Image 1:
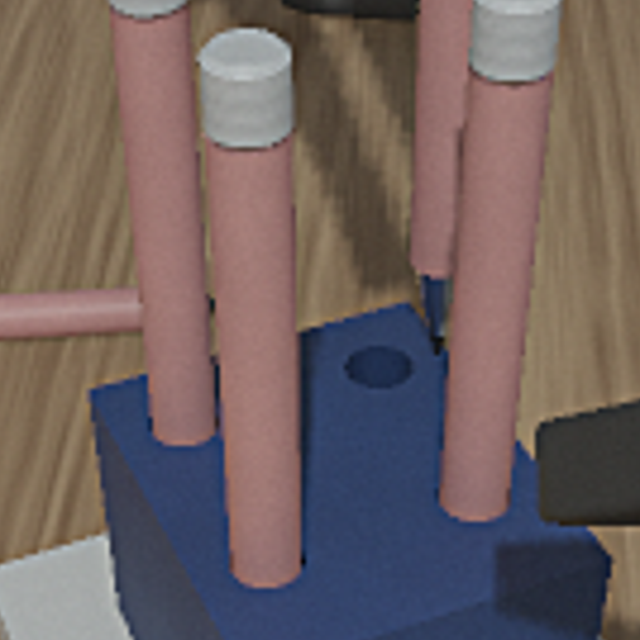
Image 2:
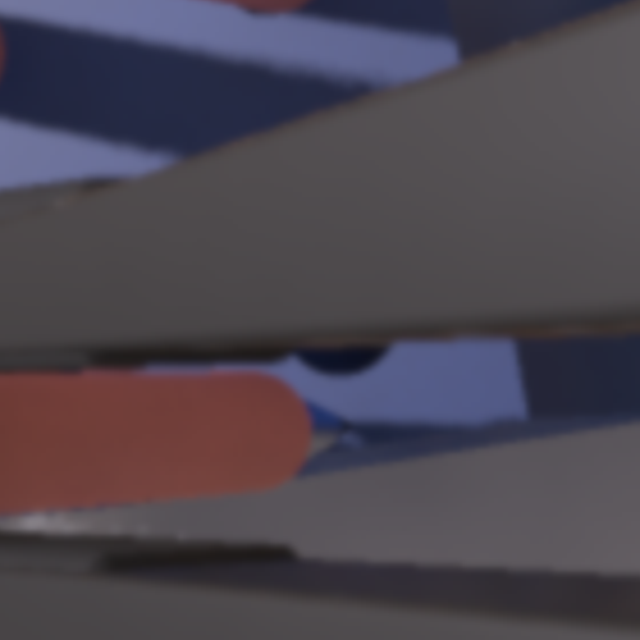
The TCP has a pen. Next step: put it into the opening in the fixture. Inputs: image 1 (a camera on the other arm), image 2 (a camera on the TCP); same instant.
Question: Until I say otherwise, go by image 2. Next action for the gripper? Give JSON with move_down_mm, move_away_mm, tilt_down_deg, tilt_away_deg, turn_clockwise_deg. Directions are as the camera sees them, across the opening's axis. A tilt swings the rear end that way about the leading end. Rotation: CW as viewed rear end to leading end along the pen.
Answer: {"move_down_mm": -8.9, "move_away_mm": 0.6, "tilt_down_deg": 0, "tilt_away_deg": 0, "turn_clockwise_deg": 0}
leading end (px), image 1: [436, 354]
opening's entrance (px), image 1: [379, 367]
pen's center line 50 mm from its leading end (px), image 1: [455, 35]
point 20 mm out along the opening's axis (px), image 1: [382, 252]
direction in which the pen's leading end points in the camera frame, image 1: [0.03, 0.67, 0.74]
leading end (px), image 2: [347, 425]
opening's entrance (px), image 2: [339, 315]
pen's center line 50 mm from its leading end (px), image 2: [22, 443]
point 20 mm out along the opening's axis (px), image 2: [223, 313]
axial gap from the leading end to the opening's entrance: 0.1 mm
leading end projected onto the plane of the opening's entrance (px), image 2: [348, 425]
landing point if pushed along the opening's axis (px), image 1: [436, 355]
